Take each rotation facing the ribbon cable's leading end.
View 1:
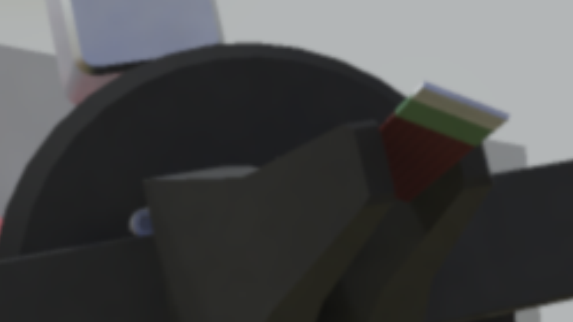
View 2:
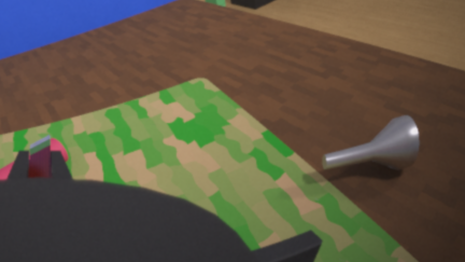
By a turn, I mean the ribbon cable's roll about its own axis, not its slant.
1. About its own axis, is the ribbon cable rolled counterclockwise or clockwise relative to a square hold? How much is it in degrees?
clockwise, 31°
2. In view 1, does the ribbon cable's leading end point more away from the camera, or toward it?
toward
